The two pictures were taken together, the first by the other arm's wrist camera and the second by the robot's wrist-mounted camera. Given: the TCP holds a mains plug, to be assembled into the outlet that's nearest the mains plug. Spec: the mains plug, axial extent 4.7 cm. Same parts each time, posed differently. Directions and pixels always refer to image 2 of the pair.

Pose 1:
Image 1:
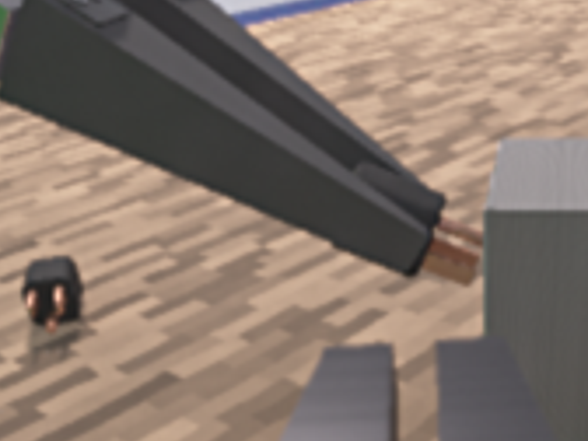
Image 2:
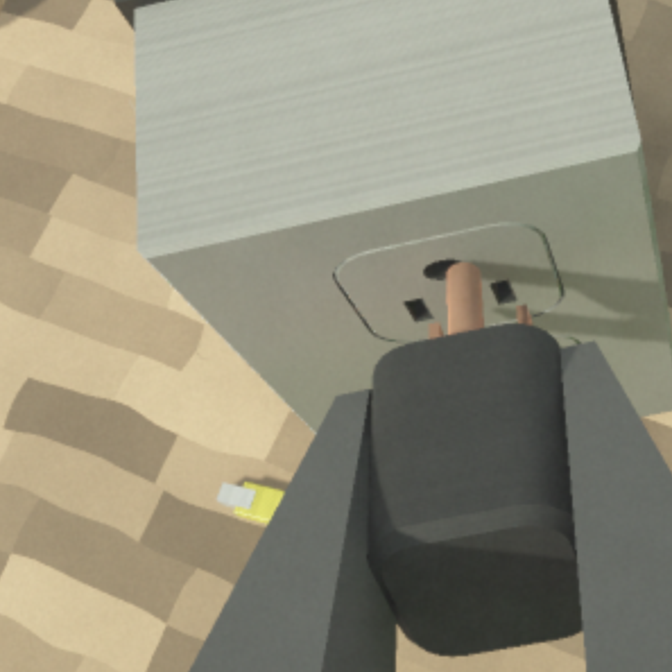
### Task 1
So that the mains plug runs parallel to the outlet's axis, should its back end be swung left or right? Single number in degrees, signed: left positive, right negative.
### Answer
-4

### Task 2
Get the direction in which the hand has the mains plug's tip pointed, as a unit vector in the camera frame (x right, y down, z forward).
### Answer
[-0.04, -0.64, 0.76]

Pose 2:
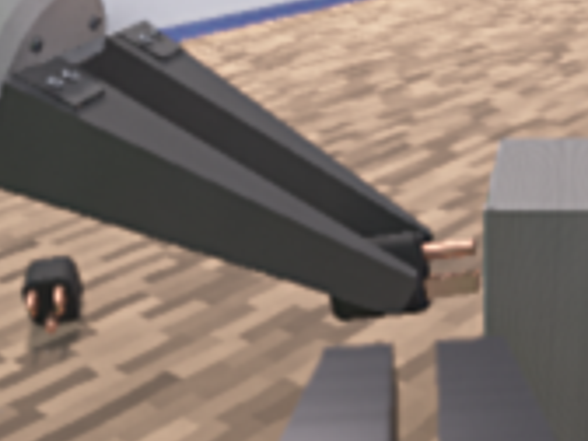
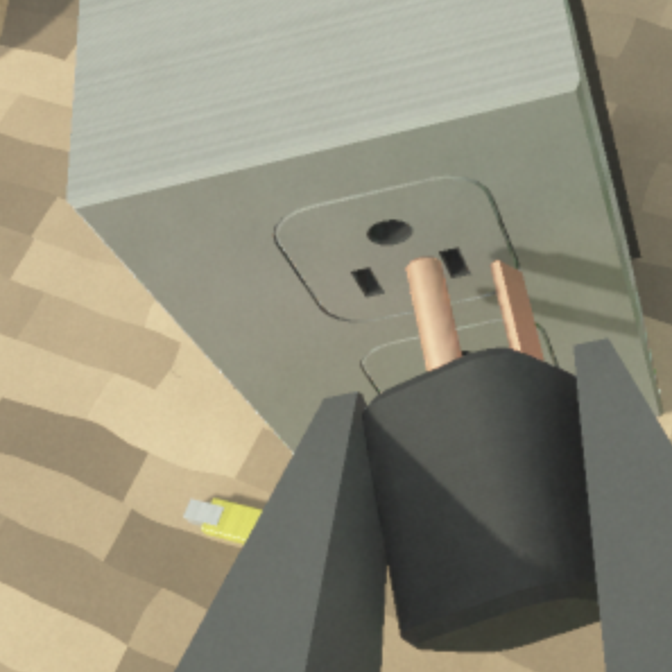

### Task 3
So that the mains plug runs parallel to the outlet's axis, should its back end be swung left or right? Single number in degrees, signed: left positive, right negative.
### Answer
5

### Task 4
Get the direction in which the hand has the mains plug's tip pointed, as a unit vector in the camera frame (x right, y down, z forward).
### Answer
[-0.21, -0.87, 0.45]
